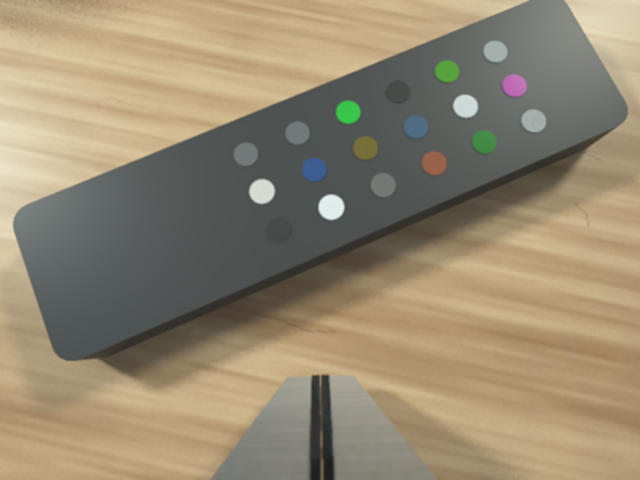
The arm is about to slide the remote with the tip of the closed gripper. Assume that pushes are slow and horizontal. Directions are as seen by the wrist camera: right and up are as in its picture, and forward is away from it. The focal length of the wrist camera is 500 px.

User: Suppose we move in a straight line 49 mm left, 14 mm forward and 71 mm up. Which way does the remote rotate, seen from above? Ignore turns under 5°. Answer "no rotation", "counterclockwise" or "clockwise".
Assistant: clockwise

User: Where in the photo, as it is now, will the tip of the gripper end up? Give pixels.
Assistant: [160, 141]

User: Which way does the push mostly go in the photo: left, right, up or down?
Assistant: up
